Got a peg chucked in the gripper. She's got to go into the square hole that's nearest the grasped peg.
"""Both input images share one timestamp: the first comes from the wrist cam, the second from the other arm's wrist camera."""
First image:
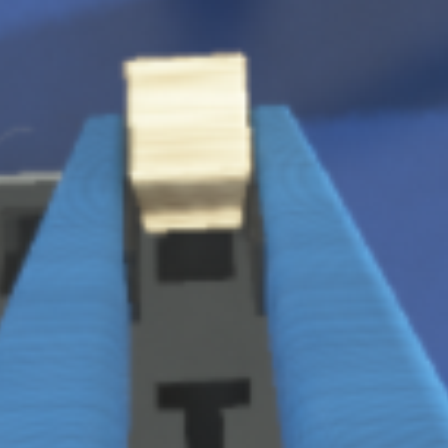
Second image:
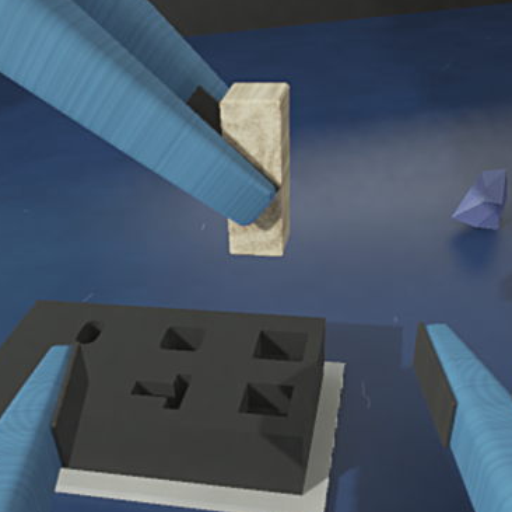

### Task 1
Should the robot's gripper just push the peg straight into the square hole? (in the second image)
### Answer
Yes. It's lined up and straight, so guide it straight in.
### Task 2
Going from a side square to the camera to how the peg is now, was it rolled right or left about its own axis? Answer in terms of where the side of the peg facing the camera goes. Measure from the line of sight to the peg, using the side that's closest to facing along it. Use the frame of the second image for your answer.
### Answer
left
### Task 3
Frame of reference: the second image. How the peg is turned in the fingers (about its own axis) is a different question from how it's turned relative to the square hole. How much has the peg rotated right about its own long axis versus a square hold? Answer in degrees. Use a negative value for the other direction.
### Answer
0.0
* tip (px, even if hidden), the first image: (190, 183)
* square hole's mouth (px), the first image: (193, 241)
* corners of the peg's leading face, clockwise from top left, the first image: (146, 144), (230, 139), (235, 222), (150, 227)
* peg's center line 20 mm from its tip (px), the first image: (189, 153)
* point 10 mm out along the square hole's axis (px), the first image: (193, 233)
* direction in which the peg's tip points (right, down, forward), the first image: [0.03, 0.17, 0.98]
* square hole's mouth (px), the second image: (266, 399)
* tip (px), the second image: (260, 244)
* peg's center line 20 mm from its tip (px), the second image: (258, 175)
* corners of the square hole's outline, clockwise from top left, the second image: (247, 382), (294, 385), (287, 417), (237, 412)
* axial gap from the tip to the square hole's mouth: 57 mm
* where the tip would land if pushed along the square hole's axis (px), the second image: (266, 399)
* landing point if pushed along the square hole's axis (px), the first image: (193, 241)
